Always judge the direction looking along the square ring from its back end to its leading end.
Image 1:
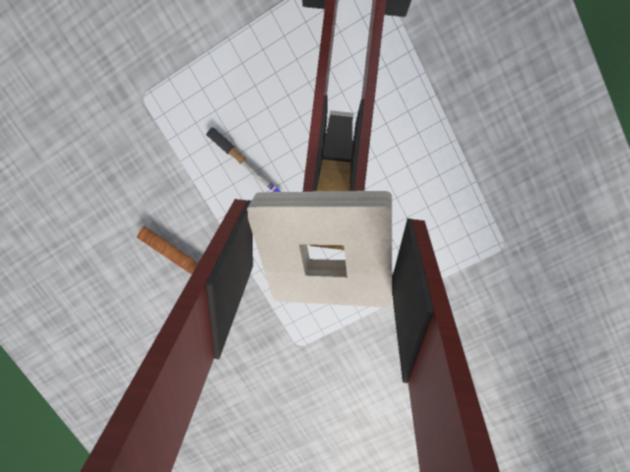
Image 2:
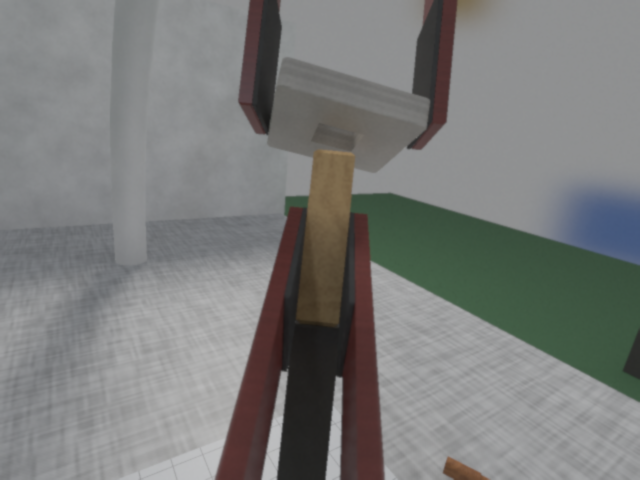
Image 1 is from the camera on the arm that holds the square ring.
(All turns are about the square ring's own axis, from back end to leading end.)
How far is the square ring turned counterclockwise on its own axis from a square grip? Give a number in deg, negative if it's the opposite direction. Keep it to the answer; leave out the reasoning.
11
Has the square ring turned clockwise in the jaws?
no
